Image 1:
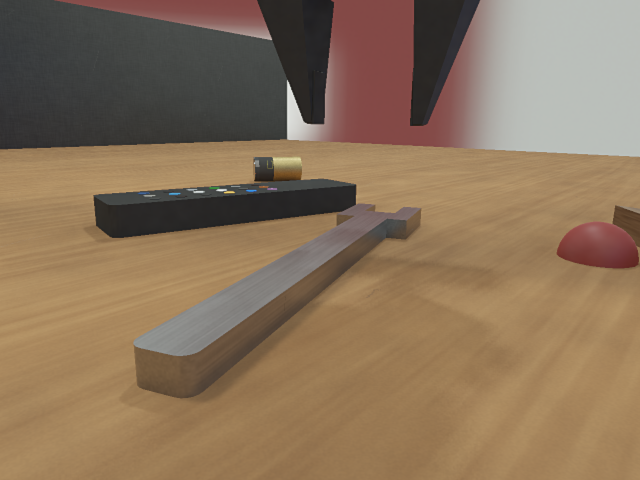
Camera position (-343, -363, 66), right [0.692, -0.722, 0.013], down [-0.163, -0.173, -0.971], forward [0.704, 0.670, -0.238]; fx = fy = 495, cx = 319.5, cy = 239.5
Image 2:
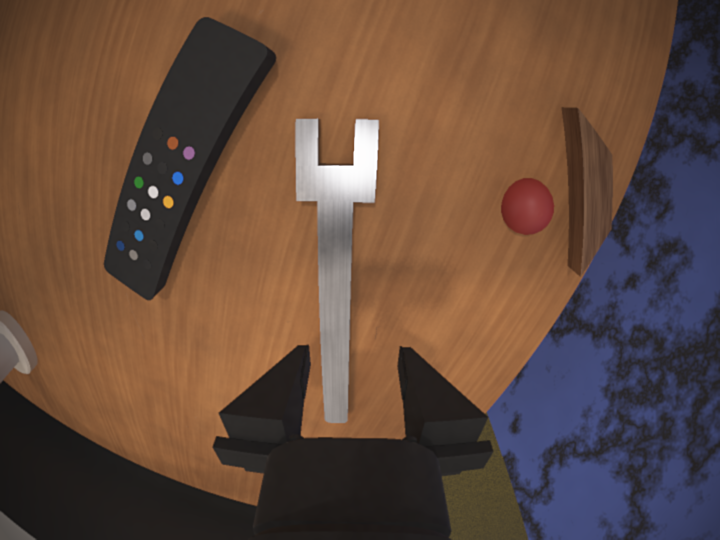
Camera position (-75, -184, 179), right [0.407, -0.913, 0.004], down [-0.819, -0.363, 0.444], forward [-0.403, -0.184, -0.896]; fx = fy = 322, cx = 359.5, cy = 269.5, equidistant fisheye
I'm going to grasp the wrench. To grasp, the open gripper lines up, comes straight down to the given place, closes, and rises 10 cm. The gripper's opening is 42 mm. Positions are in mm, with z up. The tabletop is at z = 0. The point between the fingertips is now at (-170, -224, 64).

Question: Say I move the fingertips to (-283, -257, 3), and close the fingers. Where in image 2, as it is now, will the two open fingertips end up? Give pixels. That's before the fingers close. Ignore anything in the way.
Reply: (312, 409) and (361, 410)

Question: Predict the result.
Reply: It swings in the fingers, since they grip too far from its center of mass.

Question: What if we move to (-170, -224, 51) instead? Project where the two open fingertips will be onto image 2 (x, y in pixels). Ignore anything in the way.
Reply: (313, 338) and (395, 339)

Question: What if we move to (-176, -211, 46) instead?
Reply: (287, 331) and (367, 334)
